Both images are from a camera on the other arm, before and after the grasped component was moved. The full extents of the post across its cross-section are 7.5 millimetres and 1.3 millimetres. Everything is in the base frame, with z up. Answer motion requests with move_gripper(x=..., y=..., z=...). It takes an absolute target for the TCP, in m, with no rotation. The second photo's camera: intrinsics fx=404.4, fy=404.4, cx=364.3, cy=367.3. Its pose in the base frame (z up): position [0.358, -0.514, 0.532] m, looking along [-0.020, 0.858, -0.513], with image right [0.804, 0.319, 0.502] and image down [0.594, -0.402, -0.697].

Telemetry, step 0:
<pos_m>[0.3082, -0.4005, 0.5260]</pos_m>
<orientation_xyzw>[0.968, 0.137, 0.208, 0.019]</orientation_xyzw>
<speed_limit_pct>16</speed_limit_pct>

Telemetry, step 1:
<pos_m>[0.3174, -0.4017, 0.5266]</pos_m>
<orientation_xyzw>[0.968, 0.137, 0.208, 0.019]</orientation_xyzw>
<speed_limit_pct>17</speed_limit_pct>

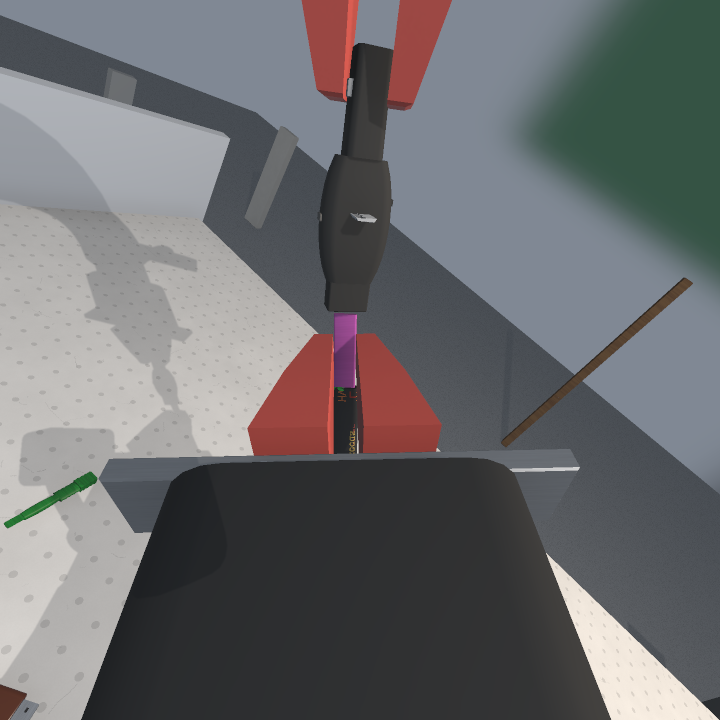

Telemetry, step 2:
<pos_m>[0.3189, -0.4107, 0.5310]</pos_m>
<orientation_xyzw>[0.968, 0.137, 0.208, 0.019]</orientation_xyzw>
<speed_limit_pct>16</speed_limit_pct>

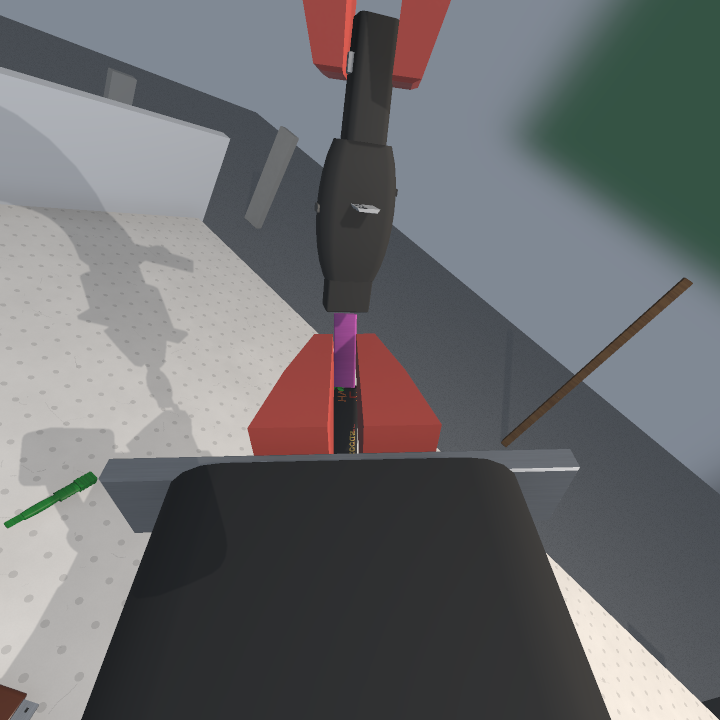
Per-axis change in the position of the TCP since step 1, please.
[0.0015, -0.0090, 0.0044]
